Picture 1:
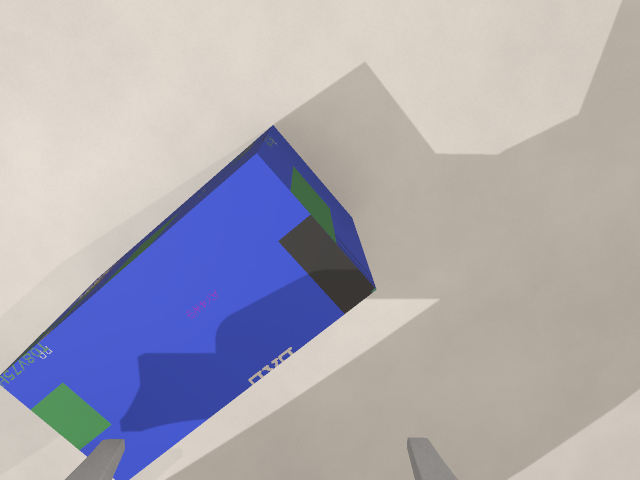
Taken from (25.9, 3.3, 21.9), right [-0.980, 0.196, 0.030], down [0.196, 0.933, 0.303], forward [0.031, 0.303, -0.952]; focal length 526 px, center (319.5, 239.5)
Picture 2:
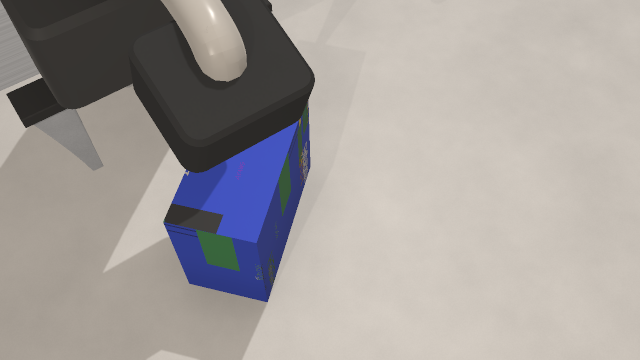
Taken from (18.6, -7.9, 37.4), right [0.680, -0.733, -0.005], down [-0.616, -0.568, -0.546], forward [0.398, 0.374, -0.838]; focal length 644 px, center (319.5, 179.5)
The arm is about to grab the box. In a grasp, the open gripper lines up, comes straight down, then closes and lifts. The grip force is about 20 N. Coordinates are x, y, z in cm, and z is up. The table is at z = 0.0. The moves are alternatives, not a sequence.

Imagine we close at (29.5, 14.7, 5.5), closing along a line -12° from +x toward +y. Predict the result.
A finger hits the box on the way in.

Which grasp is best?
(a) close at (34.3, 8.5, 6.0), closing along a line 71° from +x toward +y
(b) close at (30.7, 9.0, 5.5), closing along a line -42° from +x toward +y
(b)

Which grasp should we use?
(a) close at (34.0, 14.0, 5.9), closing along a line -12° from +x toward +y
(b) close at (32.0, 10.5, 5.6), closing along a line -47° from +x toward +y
(b)

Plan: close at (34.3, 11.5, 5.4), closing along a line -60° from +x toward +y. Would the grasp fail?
No

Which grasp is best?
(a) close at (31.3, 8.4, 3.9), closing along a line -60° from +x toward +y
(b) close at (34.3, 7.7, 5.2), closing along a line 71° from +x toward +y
(a)

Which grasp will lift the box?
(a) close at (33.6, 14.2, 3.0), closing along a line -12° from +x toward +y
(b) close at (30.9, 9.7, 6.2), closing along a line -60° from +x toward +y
(b)

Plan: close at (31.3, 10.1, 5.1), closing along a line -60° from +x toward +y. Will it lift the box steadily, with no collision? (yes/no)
yes
